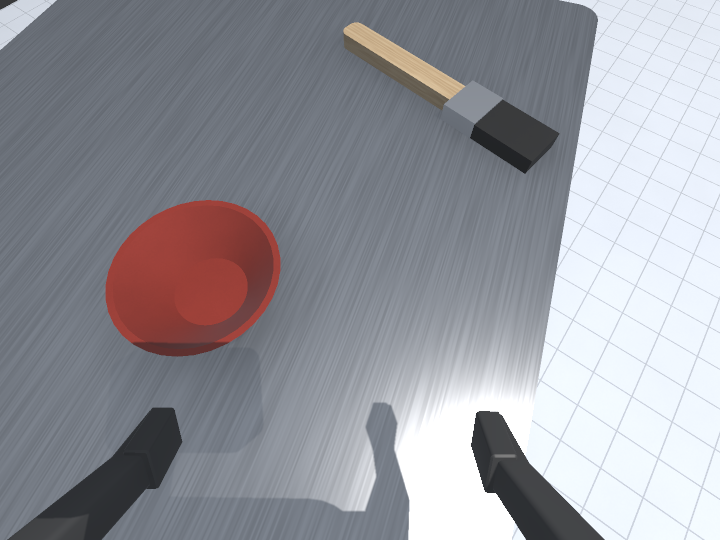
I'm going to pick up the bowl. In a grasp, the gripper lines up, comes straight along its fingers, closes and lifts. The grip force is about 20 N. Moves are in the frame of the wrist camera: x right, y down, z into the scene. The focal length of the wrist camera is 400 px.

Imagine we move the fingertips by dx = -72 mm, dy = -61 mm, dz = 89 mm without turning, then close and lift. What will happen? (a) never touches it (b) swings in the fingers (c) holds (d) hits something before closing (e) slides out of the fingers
c

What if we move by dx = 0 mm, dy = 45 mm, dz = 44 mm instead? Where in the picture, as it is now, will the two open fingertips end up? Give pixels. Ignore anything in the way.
[226, 490] and [443, 493]

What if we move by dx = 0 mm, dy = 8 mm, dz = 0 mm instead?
[178, 452] and [472, 456]

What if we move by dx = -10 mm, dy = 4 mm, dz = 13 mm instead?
[168, 421] and [434, 424]

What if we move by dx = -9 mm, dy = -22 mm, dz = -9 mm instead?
[135, 362] and [451, 365]

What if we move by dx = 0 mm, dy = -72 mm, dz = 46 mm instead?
[227, 213] and [442, 215]
